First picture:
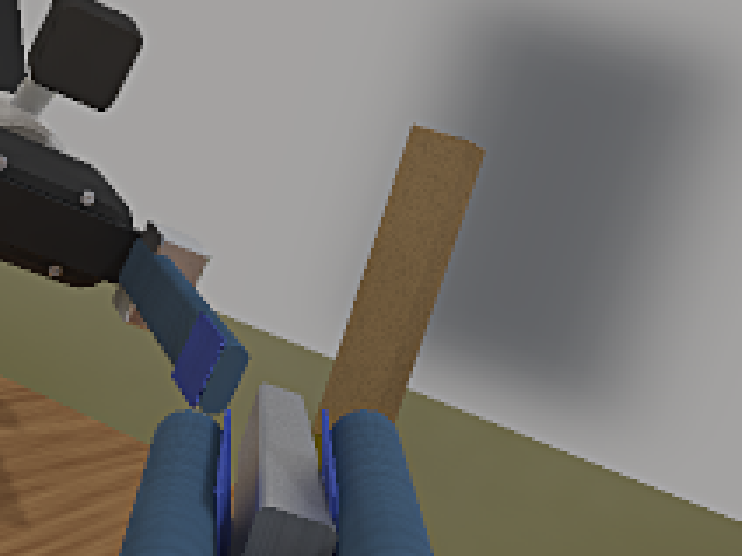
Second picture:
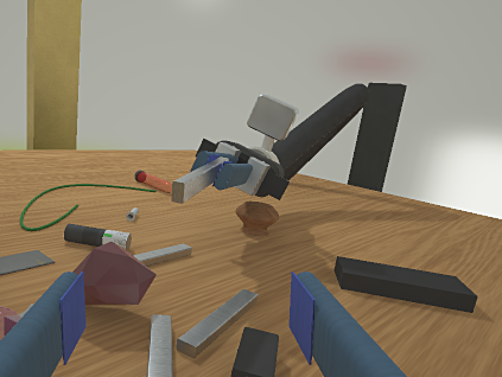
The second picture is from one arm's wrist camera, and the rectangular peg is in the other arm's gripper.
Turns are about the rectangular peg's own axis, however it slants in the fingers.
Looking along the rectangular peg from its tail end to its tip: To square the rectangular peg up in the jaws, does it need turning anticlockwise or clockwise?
anticlockwise
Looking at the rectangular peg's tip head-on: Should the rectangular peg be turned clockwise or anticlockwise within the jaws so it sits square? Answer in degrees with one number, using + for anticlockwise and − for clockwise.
-17.9
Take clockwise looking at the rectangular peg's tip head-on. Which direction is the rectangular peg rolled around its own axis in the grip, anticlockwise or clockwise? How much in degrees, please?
17.9° anticlockwise
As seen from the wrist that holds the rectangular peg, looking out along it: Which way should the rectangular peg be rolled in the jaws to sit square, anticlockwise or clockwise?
anticlockwise
